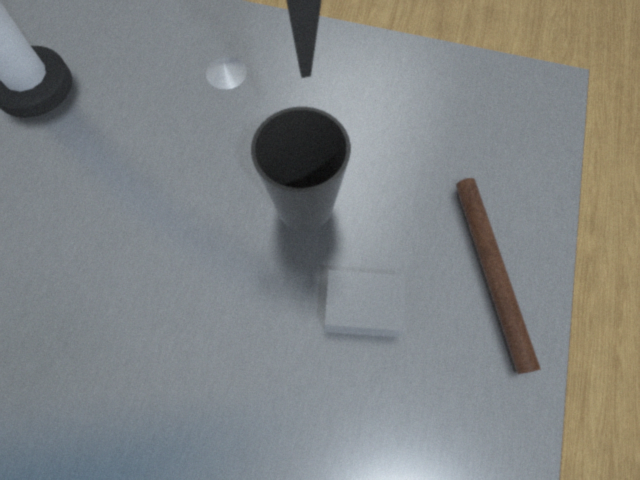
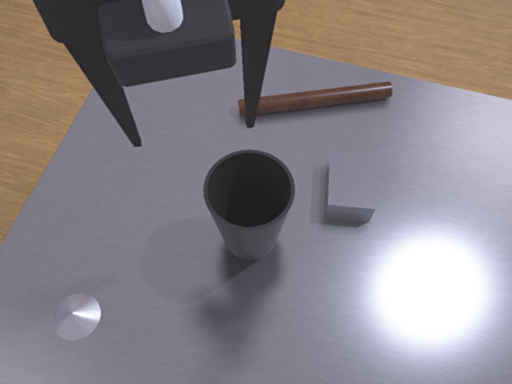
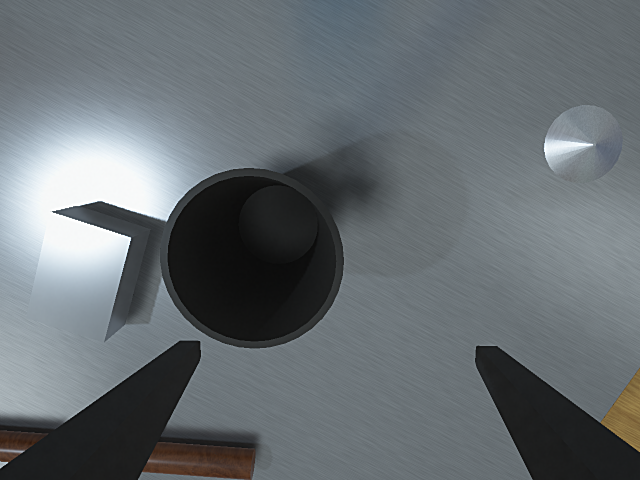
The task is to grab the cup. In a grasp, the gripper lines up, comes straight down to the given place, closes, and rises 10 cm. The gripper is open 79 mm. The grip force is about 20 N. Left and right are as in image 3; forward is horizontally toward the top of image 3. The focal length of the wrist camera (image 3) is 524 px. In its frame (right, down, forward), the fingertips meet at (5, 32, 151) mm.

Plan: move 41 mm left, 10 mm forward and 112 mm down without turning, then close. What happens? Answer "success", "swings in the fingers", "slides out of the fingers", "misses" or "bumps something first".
bumps something first
